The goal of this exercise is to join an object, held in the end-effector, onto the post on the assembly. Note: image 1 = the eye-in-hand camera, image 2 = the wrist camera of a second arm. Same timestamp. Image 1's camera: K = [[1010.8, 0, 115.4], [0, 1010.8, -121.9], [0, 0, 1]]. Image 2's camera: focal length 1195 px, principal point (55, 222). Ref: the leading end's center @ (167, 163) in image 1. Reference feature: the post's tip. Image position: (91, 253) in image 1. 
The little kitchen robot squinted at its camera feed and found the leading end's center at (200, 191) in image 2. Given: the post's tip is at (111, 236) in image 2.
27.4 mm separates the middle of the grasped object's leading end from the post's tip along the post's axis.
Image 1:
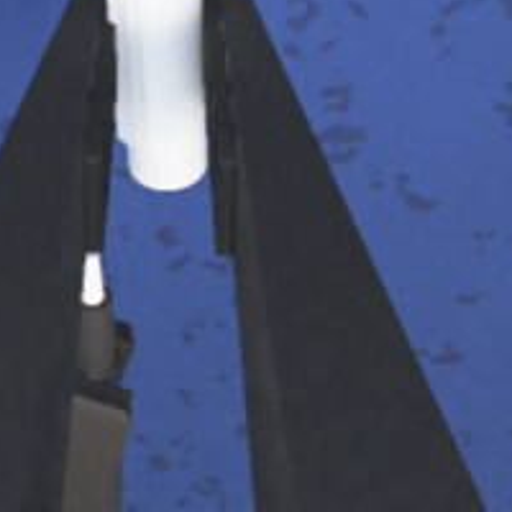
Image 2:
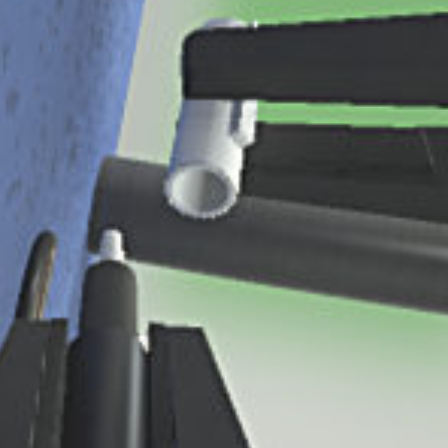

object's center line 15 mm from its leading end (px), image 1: (163, 82)
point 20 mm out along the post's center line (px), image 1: (89, 152)
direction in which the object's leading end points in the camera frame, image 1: [0.06, 0.90, 0.43]
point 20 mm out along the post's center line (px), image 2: (115, 150)
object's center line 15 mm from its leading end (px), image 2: (209, 134)
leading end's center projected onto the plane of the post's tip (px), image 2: (206, 308)
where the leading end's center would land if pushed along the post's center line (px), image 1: (166, 313)
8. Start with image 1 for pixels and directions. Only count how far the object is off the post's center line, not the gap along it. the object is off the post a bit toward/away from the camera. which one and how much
toward, 14 mm
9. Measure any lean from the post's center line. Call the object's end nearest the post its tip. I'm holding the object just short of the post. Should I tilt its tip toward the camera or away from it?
Toward the camera.
